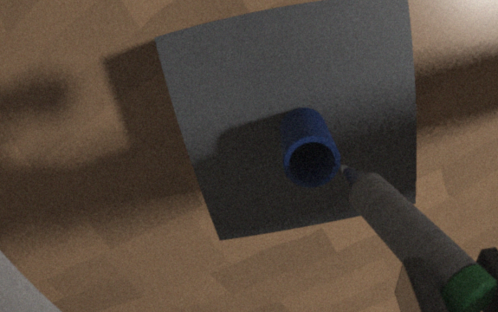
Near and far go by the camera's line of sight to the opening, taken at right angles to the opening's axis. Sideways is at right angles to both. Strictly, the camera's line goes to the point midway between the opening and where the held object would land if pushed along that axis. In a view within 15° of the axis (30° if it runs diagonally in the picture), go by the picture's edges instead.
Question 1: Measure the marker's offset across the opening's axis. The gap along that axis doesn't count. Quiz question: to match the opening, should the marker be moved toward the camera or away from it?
Toward it

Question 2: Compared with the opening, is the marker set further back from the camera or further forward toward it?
Further back

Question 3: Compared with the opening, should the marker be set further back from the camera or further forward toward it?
Further forward

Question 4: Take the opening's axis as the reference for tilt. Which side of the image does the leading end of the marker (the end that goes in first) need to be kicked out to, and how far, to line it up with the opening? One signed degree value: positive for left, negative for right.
-14°

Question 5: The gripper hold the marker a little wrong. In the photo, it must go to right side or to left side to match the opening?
Left side

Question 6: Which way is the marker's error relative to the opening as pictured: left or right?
Right

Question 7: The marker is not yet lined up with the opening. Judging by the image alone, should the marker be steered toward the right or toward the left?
Toward the left
